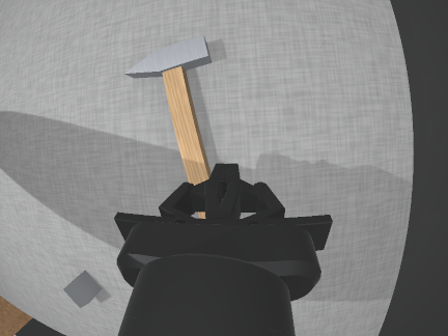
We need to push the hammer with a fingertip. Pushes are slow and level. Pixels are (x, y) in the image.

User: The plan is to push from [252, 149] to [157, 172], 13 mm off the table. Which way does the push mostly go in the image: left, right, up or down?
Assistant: left

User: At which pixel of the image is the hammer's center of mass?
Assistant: [175, 68]

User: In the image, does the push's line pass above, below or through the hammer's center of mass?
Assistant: Below it

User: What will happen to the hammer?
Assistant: It slides, and turns clockwise by about 30° (seen from above).
